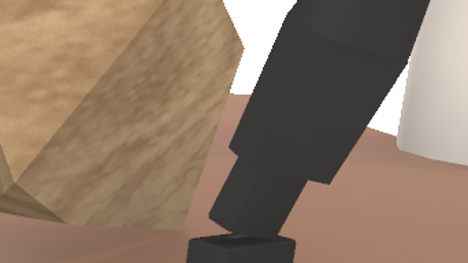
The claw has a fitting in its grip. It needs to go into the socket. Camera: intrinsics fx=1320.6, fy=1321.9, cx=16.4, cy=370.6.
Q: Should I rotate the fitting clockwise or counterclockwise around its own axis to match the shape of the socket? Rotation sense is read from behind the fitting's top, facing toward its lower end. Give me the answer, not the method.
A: counterclockwise

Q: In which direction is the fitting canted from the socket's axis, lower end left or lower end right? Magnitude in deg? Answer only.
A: left, 19 deg

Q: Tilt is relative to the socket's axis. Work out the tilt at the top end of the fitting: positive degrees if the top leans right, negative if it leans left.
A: +19°
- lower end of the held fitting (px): (245, 229)

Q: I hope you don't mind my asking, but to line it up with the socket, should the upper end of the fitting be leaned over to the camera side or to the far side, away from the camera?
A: Far side
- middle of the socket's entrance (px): (243, 238)
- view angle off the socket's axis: 79 deg
